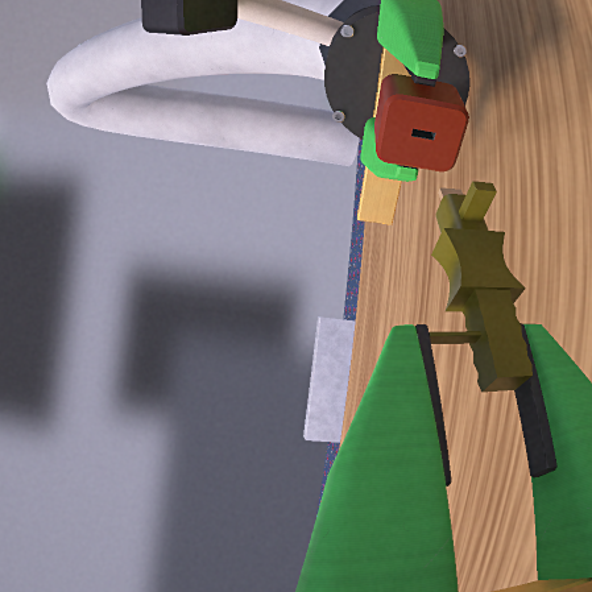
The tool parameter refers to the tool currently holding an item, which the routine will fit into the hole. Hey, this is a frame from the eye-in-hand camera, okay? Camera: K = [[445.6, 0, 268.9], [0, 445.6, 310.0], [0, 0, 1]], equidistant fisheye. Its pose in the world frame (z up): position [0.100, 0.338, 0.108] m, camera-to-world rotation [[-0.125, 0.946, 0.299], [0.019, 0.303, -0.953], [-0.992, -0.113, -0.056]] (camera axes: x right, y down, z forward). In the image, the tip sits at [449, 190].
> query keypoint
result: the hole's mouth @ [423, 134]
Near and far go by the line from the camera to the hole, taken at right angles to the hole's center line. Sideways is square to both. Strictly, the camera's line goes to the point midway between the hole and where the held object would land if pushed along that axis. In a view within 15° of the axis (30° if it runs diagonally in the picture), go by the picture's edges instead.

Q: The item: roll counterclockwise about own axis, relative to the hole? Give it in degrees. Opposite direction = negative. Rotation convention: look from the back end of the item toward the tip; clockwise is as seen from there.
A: 0

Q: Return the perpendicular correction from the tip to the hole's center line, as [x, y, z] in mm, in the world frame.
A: [0.3, -0.6, 3.0]

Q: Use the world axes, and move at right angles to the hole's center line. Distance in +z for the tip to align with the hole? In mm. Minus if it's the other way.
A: +3.0

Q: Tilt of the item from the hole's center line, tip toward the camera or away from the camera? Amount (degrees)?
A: Toward, 10 degrees

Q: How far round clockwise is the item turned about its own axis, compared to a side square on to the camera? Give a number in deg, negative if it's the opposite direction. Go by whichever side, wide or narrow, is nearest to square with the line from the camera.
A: +32

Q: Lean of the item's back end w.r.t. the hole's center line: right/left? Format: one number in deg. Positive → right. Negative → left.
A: +5

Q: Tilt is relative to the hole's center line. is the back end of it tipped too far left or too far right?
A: right

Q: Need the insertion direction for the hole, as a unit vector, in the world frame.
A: [-0.57, -0.82, -0.10]
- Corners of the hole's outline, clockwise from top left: [413, 129], [435, 133], [433, 139], [411, 135]
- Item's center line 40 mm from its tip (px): [500, 356]
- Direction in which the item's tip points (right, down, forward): [0.00, -0.85, 0.52]
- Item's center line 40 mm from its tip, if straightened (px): [479, 340]
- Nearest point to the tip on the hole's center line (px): [436, 189]
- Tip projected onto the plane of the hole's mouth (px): [434, 135]
